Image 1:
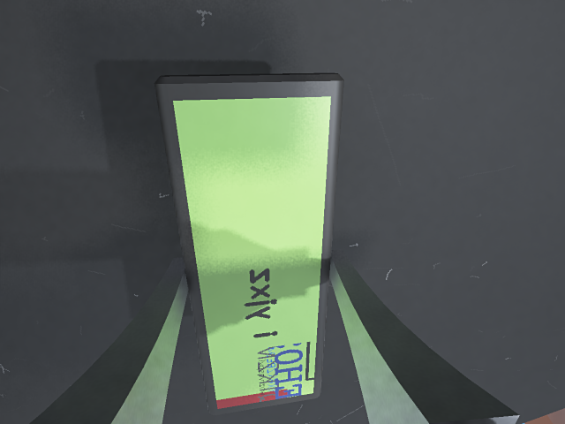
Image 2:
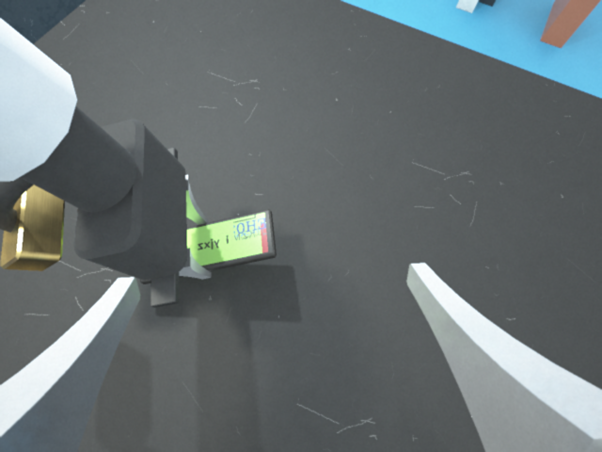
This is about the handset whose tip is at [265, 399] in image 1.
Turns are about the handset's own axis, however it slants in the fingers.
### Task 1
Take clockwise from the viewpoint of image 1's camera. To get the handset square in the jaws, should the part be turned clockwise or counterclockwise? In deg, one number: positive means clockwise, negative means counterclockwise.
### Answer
5
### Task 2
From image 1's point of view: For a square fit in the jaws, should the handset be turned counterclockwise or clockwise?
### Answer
clockwise
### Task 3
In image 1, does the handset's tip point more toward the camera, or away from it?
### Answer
away
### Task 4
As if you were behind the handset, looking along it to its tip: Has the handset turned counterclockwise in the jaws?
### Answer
yes
